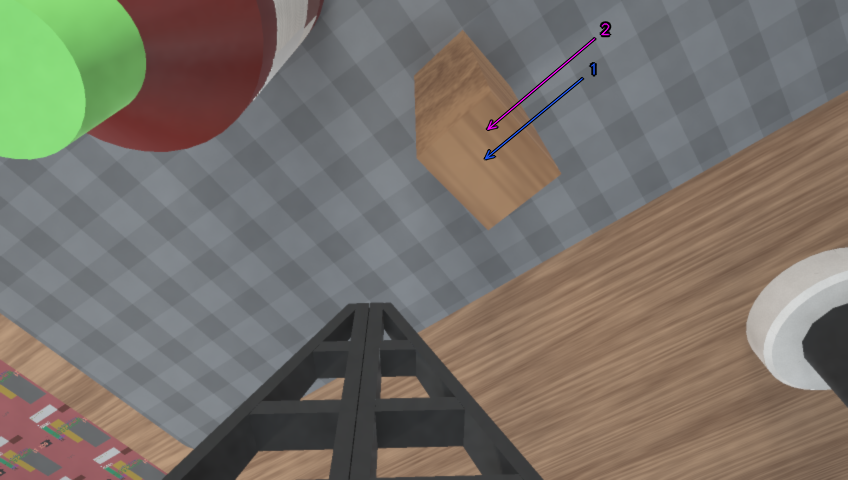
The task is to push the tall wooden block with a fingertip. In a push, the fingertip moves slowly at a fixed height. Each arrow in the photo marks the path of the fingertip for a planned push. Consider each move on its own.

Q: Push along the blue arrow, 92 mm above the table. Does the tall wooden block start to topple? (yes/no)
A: yes

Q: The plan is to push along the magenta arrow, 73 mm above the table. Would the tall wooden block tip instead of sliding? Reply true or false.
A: true
